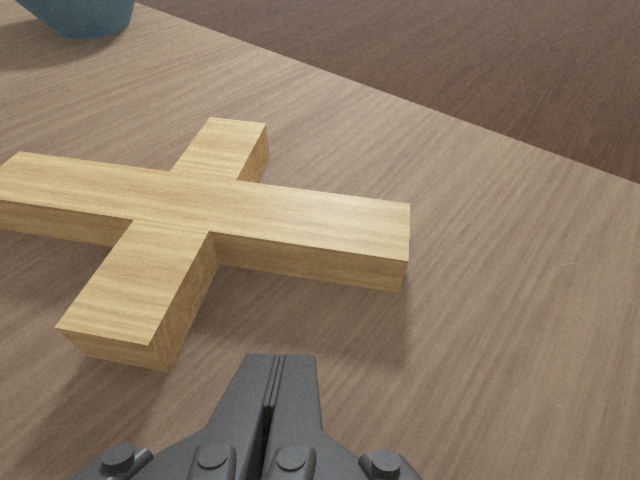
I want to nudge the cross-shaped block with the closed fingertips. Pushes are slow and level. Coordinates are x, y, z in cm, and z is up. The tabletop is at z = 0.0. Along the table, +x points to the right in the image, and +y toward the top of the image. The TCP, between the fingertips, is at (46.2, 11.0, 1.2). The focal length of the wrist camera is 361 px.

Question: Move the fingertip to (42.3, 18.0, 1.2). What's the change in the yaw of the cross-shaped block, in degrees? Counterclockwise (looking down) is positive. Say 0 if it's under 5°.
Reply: 0

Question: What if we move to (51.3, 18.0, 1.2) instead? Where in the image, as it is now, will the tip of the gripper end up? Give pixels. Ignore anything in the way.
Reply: (419, 209)

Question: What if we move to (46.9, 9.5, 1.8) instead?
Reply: (304, 441)

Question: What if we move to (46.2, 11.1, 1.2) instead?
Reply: (280, 383)
